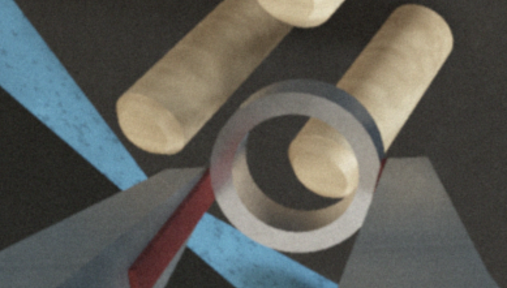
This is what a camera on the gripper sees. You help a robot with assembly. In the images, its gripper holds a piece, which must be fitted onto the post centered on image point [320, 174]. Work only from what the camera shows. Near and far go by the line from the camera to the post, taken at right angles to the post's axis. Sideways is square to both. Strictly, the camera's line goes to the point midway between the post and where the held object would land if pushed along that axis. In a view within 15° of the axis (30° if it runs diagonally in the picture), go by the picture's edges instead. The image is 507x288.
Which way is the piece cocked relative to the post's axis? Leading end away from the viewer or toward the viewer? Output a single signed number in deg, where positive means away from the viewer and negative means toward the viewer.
32

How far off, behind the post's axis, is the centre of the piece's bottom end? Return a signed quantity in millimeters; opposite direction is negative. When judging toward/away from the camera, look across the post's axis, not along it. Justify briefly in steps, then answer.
Leading end at (305, 155), post at (320, 174)
Gap along the axis ≈ 7.4 mm
Pushed straight on, it lands at (328, 124)
Its miss has a component of 46.3 px toward the viewer
Scale that way ≈ 3.89 px/mm
Offset = 46.3 / 3.89 = 11.9 mm
So: -11.9

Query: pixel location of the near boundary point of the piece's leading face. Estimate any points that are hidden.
(347, 91)

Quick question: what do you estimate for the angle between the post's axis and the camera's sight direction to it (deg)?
54 degrees
